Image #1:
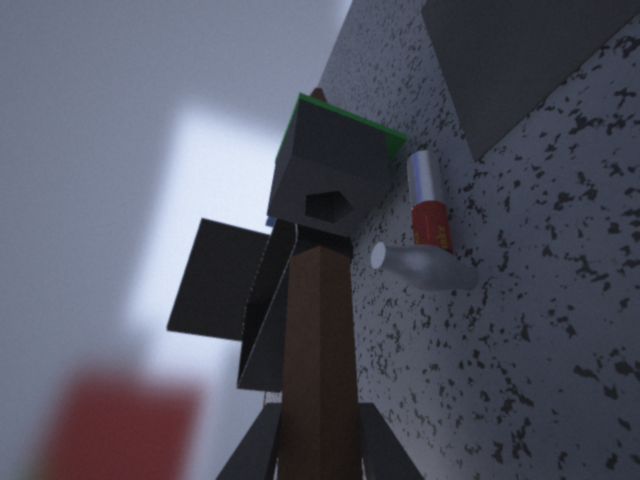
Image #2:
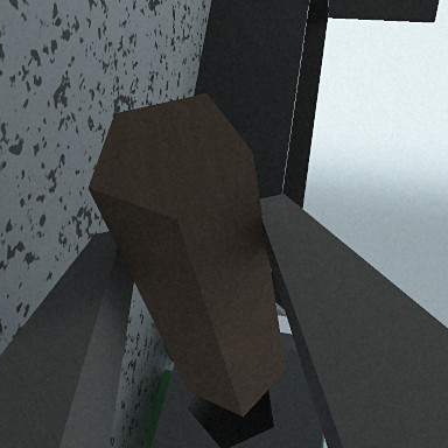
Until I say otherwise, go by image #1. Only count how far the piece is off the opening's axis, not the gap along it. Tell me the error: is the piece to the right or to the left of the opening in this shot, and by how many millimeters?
To the left, 3.4 millimeters
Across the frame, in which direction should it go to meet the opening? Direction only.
right
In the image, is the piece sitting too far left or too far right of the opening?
Left
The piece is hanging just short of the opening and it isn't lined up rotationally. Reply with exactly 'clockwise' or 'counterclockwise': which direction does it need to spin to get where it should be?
clockwise
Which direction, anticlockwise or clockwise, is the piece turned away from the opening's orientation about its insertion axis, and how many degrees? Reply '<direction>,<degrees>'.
anticlockwise,21.8
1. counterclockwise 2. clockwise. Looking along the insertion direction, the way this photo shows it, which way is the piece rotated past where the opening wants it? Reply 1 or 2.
1
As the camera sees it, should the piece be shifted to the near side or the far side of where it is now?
the far side
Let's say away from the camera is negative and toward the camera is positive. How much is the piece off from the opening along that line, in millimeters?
+3.0 mm
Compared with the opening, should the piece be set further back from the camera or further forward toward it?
Further back
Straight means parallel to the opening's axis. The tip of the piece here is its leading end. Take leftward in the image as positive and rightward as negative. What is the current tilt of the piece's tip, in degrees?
2.6°
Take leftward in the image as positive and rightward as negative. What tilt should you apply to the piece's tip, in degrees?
-2.6°
